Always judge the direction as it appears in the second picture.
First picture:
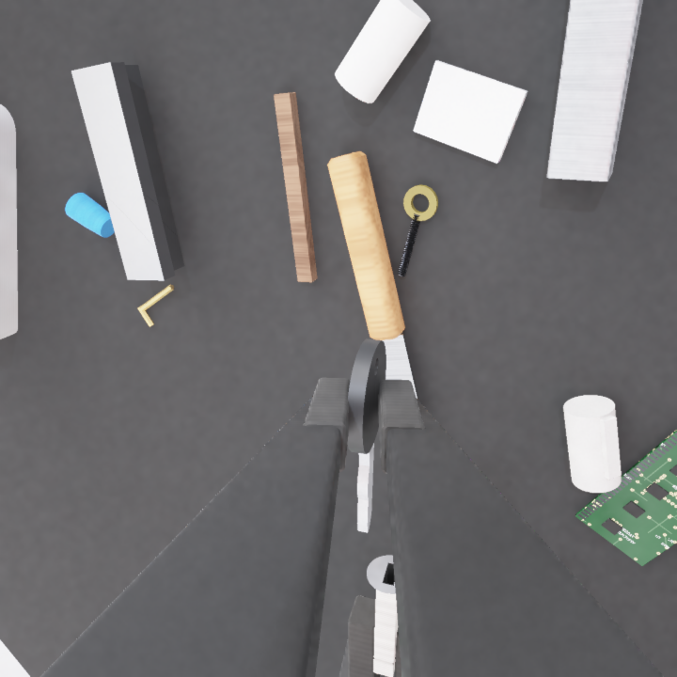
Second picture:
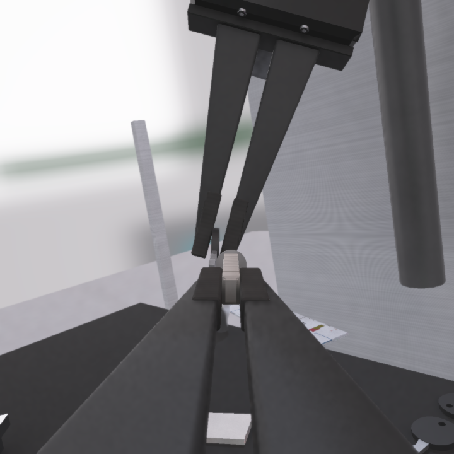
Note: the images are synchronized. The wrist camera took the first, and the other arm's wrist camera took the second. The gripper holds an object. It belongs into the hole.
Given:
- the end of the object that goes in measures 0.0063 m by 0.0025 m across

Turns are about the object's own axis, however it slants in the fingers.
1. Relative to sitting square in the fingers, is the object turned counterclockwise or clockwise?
Counterclockwise

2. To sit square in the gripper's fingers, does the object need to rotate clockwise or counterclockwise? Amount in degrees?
12° clockwise
